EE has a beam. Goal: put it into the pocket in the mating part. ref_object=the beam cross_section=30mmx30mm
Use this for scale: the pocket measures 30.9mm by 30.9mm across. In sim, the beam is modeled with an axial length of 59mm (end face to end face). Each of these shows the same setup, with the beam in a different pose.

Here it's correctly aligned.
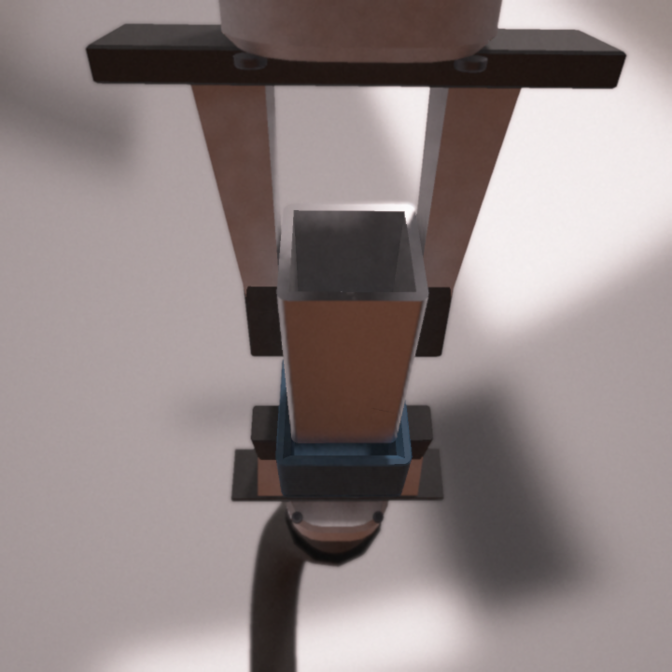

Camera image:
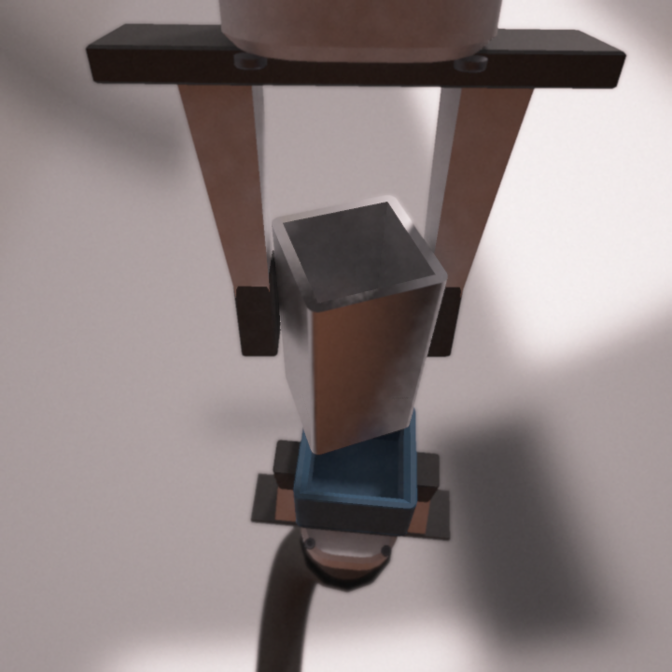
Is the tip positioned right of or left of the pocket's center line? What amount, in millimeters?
5 mm left
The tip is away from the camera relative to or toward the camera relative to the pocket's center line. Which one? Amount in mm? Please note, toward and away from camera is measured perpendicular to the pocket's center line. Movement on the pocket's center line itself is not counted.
2 mm away
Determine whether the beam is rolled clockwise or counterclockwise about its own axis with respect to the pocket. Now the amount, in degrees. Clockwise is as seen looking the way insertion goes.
24° counterclockwise
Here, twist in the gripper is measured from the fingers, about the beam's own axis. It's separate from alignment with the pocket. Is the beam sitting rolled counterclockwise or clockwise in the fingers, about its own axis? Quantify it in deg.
19° counterclockwise
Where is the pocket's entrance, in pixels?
[358, 448]
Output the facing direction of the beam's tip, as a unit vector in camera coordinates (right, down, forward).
[-0.02, 0.63, 0.78]

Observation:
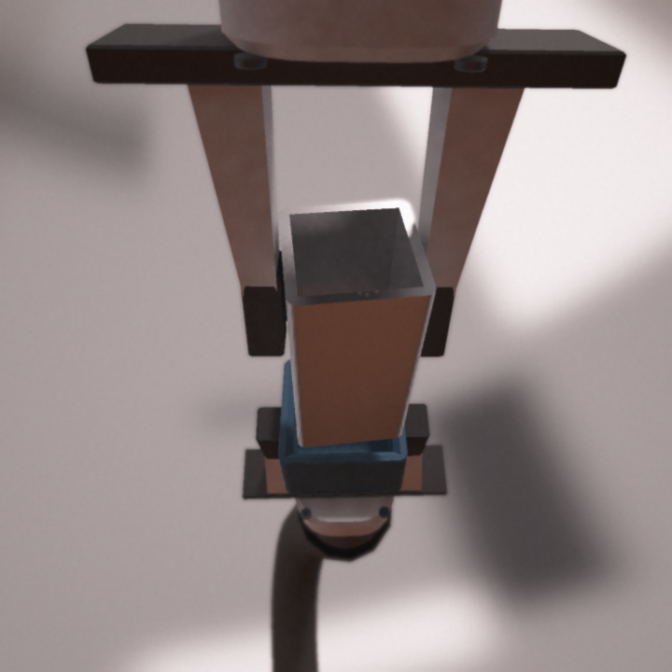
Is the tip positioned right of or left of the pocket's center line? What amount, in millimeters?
1 mm right
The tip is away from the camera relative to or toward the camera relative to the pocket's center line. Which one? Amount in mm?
4 mm toward
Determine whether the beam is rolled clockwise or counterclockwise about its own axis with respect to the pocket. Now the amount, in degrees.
6° counterclockwise
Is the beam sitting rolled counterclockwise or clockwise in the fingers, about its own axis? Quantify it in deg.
6° counterclockwise
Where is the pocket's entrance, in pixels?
[341, 406]
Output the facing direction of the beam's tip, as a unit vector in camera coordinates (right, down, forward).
[-0.02, 0.62, 0.78]
